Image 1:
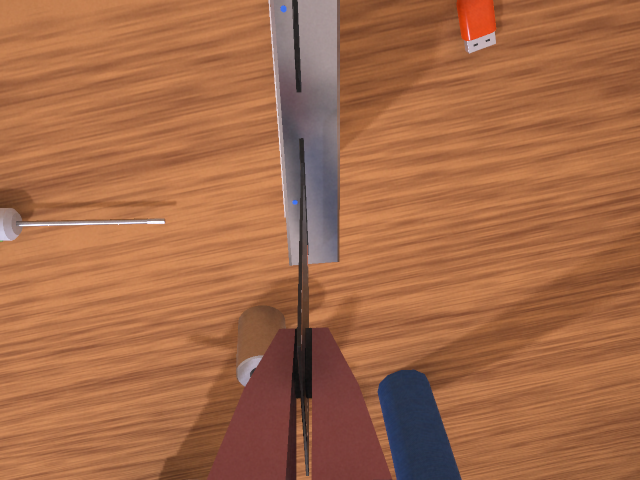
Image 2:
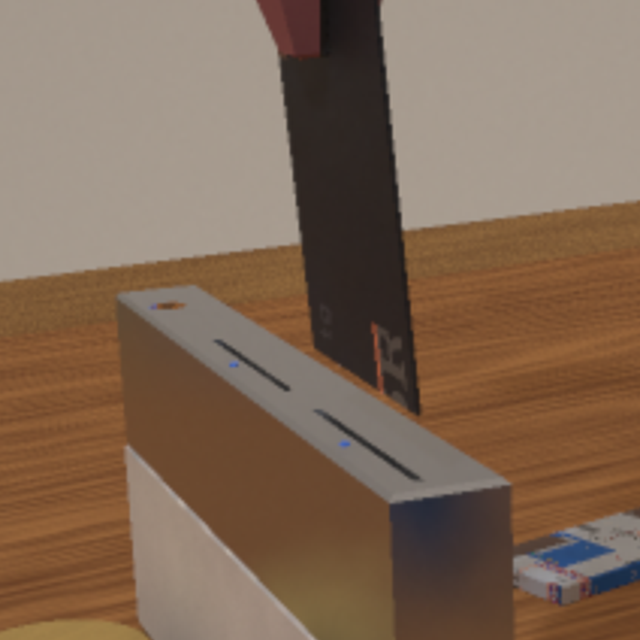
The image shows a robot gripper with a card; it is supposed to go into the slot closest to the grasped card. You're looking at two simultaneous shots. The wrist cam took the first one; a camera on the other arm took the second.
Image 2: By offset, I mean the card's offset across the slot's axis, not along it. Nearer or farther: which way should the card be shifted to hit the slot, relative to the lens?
Farther
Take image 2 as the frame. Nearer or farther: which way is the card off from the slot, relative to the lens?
Nearer
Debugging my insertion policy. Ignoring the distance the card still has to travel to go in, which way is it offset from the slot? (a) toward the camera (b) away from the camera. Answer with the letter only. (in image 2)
a
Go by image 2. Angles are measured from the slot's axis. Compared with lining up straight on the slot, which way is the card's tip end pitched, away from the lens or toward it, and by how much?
Away from the lens, 2°
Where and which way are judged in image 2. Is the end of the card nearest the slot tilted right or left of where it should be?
right
